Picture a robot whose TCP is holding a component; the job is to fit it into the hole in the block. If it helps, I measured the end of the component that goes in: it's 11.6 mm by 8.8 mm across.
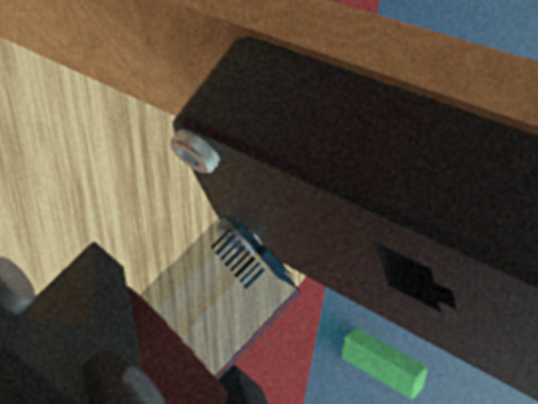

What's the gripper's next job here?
Tilt the component's tail end 10° to the right and 5° nearer to the camera, pivoting on its tip. Roll it 35° clockwise, as seen from its tail end. Shift the component 15.6 mm to the right. Then slide it straight in.
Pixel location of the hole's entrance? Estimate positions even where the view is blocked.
(408, 277)
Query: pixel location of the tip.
(261, 251)
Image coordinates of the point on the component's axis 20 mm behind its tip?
(147, 367)
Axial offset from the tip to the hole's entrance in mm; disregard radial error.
7.7 mm
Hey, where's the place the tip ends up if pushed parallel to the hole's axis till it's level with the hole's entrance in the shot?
(293, 203)
